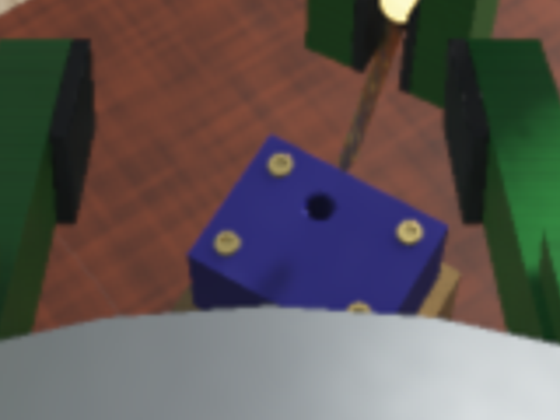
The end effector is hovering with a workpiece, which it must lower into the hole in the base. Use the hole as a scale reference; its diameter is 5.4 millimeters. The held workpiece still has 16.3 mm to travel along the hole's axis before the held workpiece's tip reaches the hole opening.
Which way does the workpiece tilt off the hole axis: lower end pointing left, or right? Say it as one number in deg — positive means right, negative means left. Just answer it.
-7
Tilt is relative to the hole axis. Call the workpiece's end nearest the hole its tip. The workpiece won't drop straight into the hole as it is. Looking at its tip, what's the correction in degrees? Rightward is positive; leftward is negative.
+7°
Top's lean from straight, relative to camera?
3° toward the camera.
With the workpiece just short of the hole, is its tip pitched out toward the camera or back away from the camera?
Back away from the camera
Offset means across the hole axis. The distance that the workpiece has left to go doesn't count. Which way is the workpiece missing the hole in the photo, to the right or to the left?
It's missing it to the right.
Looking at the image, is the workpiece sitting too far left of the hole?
No
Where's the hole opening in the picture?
(319, 206)
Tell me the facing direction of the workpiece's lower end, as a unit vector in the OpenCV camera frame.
[-0.11, 0.46, 0.88]
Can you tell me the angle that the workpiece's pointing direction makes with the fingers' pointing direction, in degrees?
8
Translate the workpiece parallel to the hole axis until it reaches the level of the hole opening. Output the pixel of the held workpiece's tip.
(340, 213)
